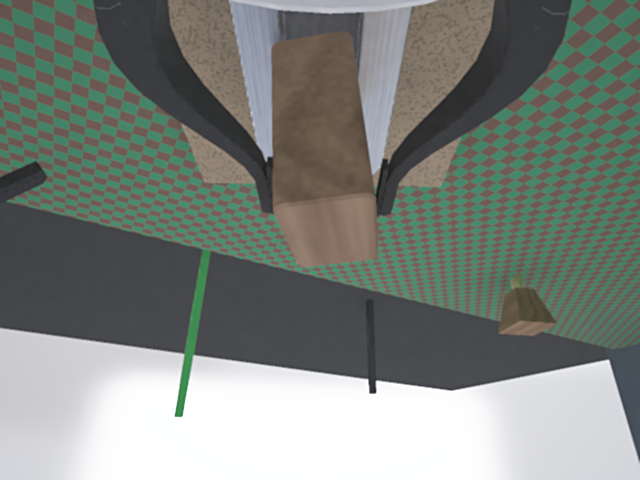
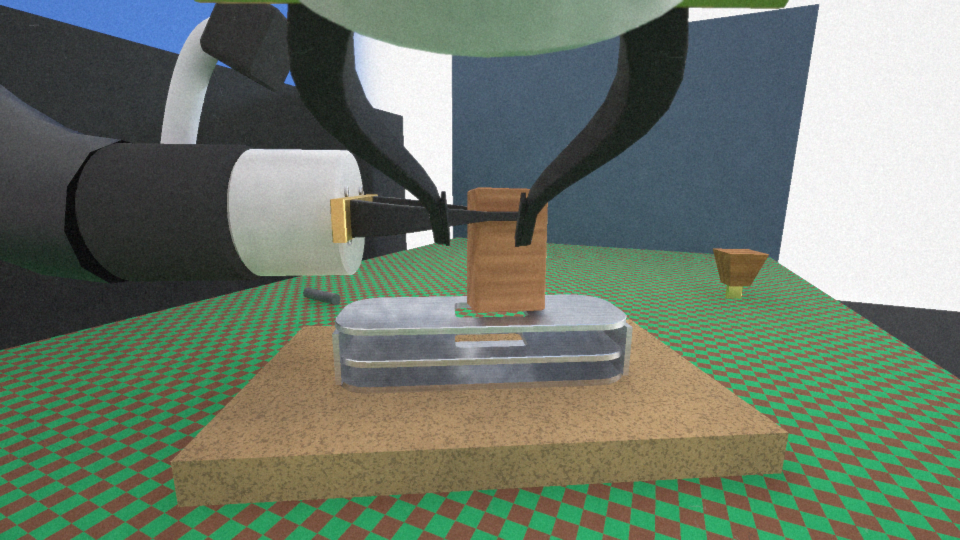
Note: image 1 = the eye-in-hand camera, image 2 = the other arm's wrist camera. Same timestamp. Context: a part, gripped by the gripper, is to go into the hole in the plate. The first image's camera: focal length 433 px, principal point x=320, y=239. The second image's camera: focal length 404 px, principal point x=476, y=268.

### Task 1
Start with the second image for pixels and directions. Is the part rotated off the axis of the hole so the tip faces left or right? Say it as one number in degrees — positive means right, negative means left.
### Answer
0.1
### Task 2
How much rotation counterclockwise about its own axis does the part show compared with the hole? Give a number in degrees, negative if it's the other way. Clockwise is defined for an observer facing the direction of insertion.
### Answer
8.1
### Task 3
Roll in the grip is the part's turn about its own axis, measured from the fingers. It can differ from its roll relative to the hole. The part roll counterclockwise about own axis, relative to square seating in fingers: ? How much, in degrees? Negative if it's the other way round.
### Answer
8.1
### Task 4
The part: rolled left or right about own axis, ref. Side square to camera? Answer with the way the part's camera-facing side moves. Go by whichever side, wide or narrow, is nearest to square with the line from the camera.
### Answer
right
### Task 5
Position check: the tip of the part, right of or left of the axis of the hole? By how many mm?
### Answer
right, 8.2 mm
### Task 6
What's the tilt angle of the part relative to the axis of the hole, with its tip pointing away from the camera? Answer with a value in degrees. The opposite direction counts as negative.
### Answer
-4.9
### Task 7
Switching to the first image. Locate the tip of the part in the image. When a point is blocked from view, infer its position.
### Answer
x=318, y=81
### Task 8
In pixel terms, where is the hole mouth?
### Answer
x=320, y=59
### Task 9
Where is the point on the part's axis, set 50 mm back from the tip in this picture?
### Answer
x=328, y=195
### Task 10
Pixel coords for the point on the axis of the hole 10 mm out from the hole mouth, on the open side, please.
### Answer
x=320, y=79
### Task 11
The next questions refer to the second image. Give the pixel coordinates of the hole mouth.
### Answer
x=489, y=309
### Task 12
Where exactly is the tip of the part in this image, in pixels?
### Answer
x=504, y=306
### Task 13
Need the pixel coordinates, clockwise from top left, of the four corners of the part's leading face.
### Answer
x=467, y=303, x=528, y=301, x=544, y=310, x=477, y=313
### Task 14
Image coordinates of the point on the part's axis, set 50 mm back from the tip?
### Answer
x=506, y=217
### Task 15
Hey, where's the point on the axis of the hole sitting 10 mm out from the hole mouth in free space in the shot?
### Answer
x=490, y=292
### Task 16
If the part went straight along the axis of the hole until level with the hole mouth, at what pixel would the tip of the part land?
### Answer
x=504, y=309
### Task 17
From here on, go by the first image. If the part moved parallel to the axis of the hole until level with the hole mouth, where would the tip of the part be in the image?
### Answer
x=318, y=78
